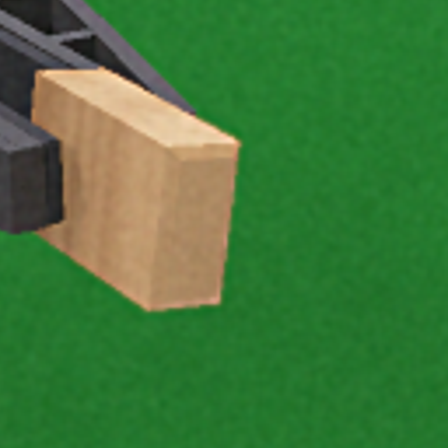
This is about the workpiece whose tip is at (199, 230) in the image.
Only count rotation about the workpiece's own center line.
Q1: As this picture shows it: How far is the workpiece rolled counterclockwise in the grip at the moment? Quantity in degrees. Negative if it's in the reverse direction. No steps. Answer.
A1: -9
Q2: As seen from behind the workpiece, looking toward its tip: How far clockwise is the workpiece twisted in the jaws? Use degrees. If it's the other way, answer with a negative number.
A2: -9
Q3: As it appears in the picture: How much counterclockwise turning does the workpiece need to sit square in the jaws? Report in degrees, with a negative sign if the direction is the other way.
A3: 9
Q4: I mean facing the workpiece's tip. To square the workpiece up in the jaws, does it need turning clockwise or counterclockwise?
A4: Counterclockwise
